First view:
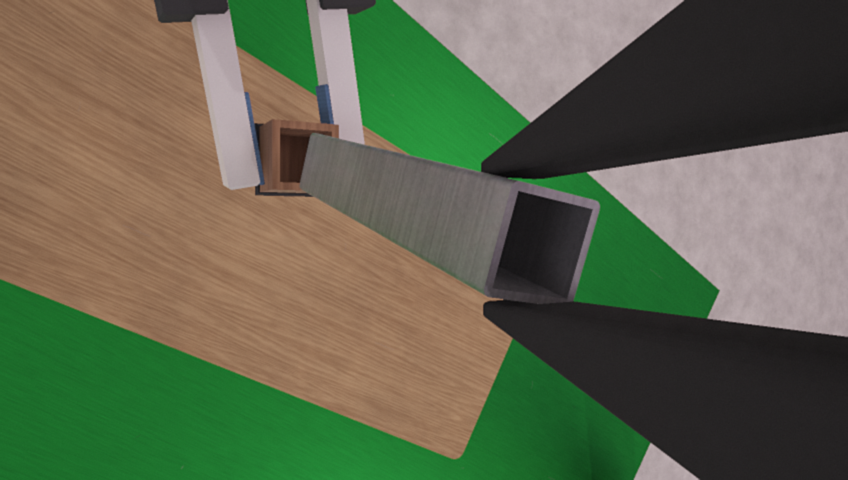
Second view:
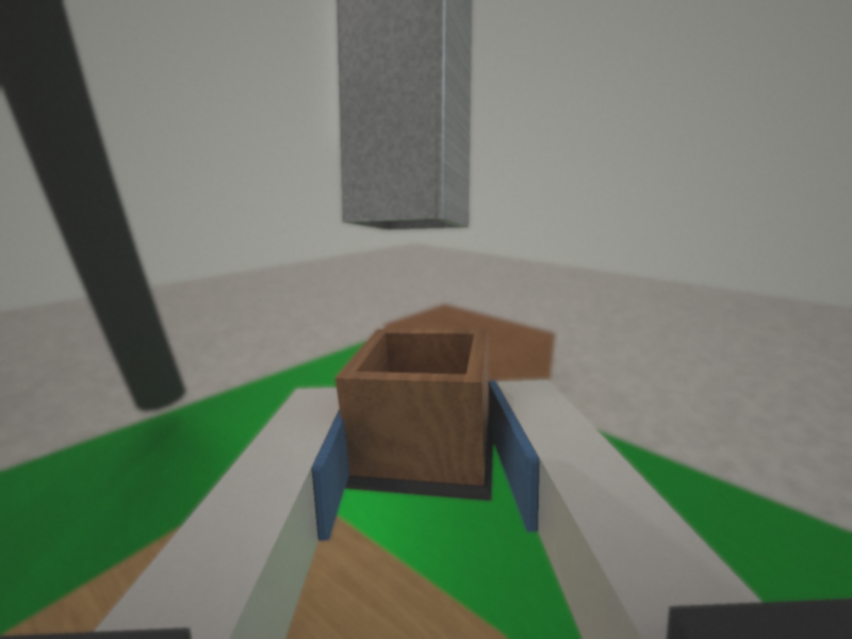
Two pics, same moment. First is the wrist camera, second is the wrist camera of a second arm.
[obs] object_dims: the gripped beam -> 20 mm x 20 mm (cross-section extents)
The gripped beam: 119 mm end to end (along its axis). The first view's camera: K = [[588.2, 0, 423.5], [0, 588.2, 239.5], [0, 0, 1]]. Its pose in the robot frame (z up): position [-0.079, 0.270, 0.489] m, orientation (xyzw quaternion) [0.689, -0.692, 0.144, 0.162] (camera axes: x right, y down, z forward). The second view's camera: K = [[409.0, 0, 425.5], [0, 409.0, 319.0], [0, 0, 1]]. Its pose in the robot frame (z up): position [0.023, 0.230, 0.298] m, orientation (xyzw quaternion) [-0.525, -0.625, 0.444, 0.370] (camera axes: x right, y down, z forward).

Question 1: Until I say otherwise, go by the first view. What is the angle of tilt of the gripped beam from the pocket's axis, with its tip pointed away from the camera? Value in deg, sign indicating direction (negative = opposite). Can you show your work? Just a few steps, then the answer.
Tip at (332, 167)
50 mm back along its center line: (388, 188)
If it were straight, that would be at (393, 153)
The difference has a component of 13.0 px toward the camera
At about 3.3 px/mm, that's 13.0 / 3.3 = 3.9 mm
Its tail end leans asin(3.9 / 50) = 4° that way, so its tip points away from the camera
Answer: 4
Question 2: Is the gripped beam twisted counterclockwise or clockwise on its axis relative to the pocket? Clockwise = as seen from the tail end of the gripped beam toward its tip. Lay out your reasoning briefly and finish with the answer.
Across its tip, its midline runs from (326, 195) to (338, 138)
Matched to the pocket, that would run from (330, 195) to (334, 138)
So it's rolled about 10° clockwise
Answer: Clockwise
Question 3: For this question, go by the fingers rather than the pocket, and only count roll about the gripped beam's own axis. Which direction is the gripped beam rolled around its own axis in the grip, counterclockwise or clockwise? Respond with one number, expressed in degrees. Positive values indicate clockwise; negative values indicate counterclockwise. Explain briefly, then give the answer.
Across its tip, its midline runs from (326, 195) to (338, 138)
Square in the fingers, that would run from (330, 195) to (334, 138)
So it's rolled about 10° clockwise
Answer: 10
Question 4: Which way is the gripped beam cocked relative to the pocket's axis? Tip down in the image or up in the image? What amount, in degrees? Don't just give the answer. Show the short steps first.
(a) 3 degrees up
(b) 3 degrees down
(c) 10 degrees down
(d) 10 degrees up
Tip at (332, 167)
50 mm back along its center line: (388, 188)
If it were straight, that would be at (393, 153)
The difference has a component of 32.3 px down in the image
At about 3.68 px/mm, that's 32.3 / 3.68 = 8.8 mm
Its tail end leans asin(8.8 / 50) = 10° that way, so its tip points up in the image
Answer: d
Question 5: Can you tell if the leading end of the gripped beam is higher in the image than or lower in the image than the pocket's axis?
Lower
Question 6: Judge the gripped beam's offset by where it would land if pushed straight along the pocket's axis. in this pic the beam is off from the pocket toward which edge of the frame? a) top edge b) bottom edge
b
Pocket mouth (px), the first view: (306, 156)
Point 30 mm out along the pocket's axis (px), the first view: (332, 148)
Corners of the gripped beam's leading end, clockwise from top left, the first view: (311, 131), (365, 145), (352, 200), (298, 189)
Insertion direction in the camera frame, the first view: [-0.47, -0.03, 0.88]
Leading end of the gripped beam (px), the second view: (409, 225)
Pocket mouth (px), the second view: (420, 350)
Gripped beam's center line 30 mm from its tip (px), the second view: (408, 62)
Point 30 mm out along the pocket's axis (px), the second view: (410, 197)
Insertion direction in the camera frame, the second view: [0.06, 0.95, 0.31]
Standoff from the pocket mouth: 24.5 mm
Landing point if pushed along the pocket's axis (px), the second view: (417, 340)
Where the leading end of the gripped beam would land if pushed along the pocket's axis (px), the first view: (311, 171)
